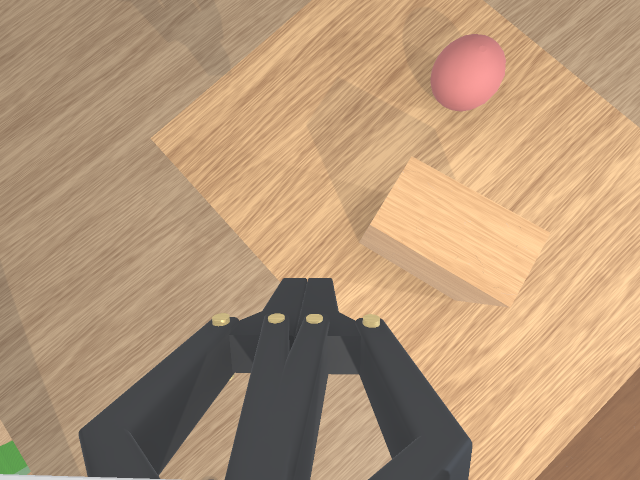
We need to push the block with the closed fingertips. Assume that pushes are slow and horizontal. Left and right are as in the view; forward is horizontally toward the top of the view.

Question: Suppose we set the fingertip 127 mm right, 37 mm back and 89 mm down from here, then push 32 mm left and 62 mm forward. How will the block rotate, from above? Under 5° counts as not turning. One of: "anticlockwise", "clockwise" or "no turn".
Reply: no turn
